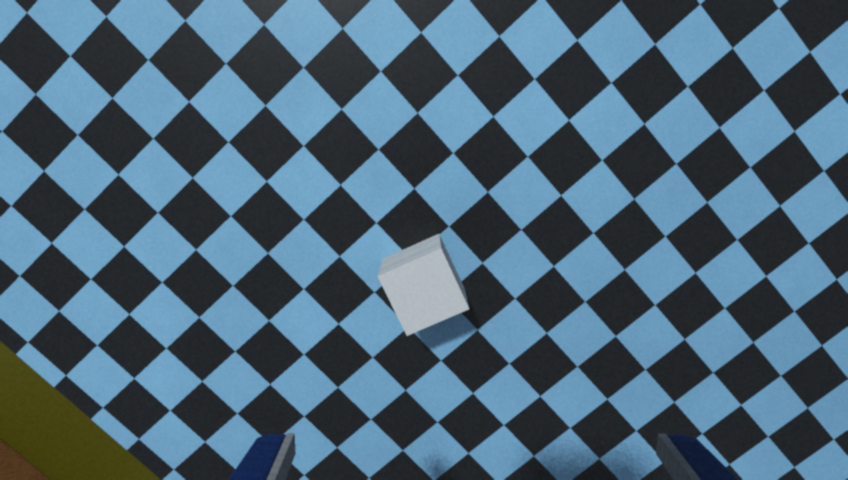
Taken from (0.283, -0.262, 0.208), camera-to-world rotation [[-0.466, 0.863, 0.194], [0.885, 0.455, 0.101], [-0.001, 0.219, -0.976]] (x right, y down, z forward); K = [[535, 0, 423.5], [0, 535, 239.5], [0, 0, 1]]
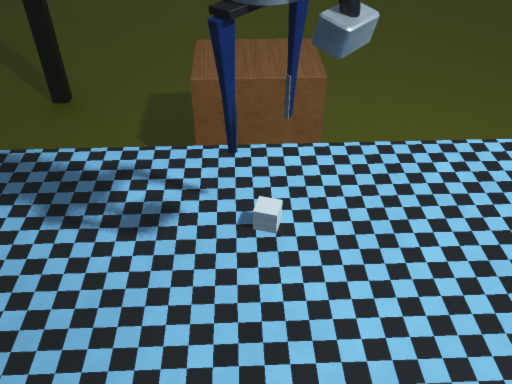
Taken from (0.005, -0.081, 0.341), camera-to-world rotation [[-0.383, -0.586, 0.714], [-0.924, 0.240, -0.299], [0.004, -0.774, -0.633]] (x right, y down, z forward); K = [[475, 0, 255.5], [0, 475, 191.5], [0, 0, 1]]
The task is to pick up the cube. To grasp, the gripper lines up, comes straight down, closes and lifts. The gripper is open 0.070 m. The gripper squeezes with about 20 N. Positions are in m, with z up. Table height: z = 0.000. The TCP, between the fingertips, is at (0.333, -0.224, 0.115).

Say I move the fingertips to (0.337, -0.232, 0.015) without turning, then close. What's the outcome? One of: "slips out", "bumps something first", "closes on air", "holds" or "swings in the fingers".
holds

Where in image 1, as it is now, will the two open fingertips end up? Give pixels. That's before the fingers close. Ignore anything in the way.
(333, 286) and (519, 286)

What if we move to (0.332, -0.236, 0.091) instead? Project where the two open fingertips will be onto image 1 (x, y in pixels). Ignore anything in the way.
(273, 360) and (571, 360)

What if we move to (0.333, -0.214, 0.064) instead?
(369, 354) and (611, 354)

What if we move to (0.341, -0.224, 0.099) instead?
(296, 430) and (605, 431)

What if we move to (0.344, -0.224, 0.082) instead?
(307, 401) and (578, 401)

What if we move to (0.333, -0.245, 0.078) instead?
(258, 324) and (529, 325)
